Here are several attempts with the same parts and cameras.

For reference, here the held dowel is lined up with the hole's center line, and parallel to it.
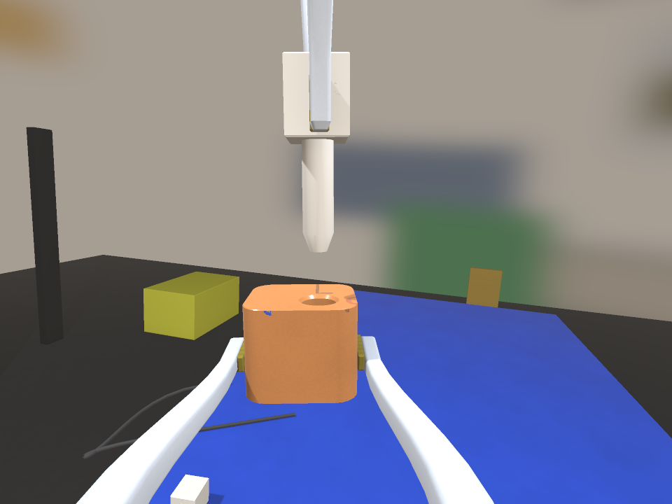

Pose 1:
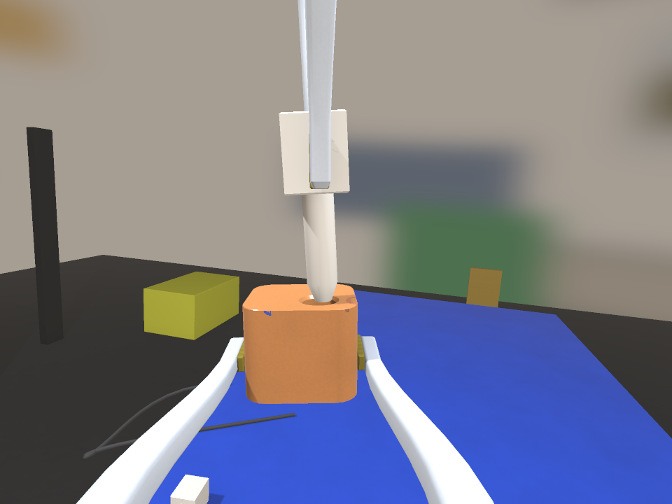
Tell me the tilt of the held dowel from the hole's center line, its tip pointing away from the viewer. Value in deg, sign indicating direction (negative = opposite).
1
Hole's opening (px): [318, 299]
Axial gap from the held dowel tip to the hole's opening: 0.3 mm

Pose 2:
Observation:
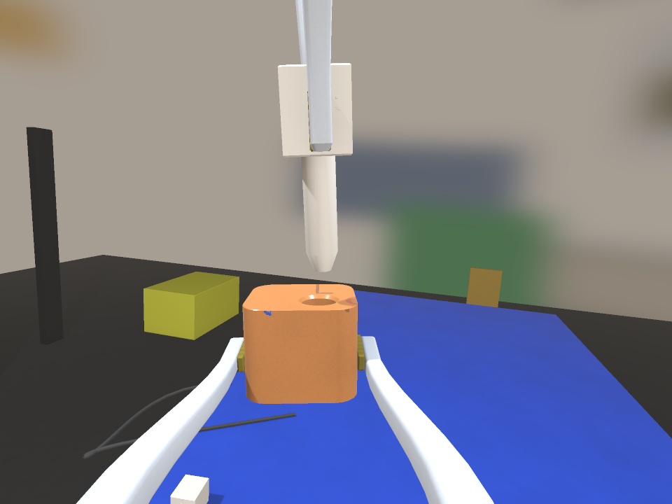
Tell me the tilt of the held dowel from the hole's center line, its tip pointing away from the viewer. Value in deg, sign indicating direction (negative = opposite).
5
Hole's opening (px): [318, 299]
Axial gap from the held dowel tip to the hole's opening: 11.8 mm

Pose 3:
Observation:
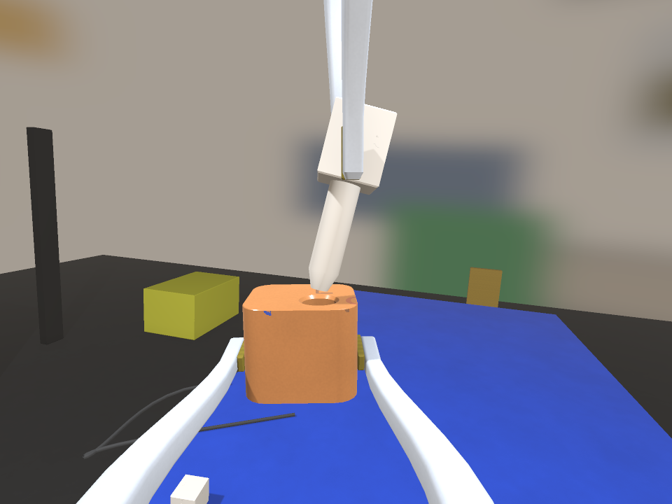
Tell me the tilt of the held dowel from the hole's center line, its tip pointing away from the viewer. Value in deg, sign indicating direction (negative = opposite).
-8
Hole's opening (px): [318, 299]
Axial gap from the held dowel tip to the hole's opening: 4.5 mm

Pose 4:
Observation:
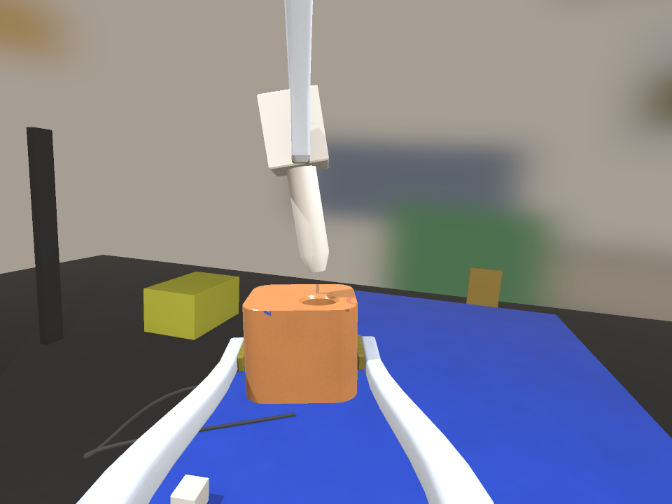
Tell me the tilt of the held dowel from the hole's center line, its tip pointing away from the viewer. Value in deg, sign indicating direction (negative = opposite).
-6
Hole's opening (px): [318, 299]
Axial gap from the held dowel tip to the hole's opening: 9.2 mm

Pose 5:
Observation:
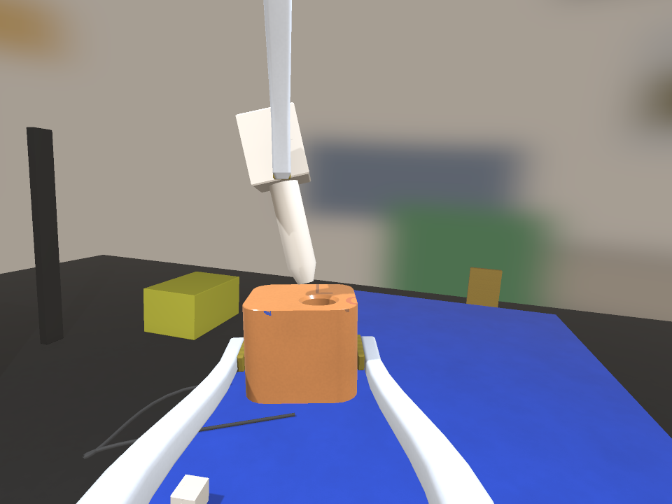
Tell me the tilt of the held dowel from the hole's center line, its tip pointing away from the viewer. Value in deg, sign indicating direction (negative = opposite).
-8
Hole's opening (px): [318, 299]
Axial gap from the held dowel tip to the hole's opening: 4.6 mm
